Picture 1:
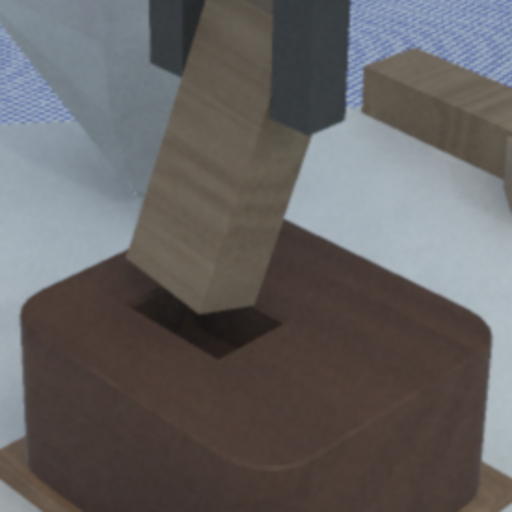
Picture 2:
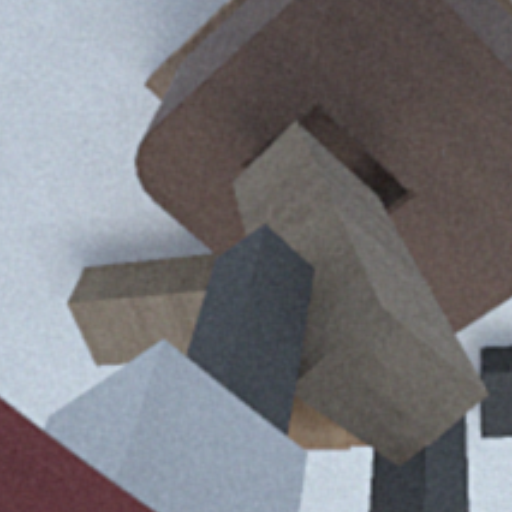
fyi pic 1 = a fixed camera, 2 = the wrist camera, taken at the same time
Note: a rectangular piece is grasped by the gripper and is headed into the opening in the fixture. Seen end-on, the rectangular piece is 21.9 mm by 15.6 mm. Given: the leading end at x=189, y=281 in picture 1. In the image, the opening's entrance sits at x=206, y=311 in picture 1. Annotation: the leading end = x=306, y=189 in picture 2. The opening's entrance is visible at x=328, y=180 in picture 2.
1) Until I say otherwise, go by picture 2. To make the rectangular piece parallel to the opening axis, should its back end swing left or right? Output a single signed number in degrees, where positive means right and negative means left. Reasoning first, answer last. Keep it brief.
Leading end at x=306, y=189
50 mm back along its center line: x=375, y=352
If it were straight, that would be at x=267, y=387
The difference has a component of 98.8 px right
At about 7.49 px/mm, that's 98.8 / 7.49 = 13.2 mm
Its back end leans asin(13.2 / 50) = 15° that way, so its leading end points left
Answer: -15
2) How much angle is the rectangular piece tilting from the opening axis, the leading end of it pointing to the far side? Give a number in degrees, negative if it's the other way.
9
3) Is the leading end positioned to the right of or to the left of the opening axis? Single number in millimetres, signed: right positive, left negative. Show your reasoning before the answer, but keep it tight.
Leading end at x=306, y=189, opening at x=328, y=180
Gap along the axis ≈ 6.0 mm
Pushed straight in, it lands at x=310, y=171
Its miss has a component of 19.6 px left
Scale that way ≈ 5.41 px/mm
Offset = 19.6 / 5.41 = 3.6 mm
Answer: -3.6
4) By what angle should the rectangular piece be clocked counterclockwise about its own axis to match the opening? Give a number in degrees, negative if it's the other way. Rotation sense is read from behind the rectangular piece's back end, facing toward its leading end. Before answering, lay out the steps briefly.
Across its leading end, its midline runs from x=275, y=218 to x=337, y=159
Matched to the opening, that would run from x=276, y=219 to x=337, y=159
So it's rolled about 2° clockwise
Answer: 2
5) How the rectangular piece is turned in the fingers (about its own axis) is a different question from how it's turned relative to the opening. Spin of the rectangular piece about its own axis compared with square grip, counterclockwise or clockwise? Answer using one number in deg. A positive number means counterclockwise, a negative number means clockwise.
1
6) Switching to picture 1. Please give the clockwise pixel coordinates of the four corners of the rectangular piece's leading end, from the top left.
x=125, y=257, x=181, y=250, x=254, y=305, x=199, y=313
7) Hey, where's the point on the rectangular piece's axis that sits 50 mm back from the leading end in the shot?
x=265, y=47
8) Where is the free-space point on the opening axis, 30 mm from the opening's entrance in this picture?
x=207, y=177
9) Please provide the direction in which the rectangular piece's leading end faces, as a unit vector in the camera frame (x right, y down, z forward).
[-0.26, 0.91, 0.31]
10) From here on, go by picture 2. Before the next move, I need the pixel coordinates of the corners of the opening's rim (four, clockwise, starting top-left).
x=247, y=165, x=316, y=107, x=409, y=194, x=338, y=246
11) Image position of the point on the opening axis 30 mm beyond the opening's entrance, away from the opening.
x=312, y=280
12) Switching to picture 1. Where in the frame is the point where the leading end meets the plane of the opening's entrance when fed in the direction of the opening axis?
x=189, y=307
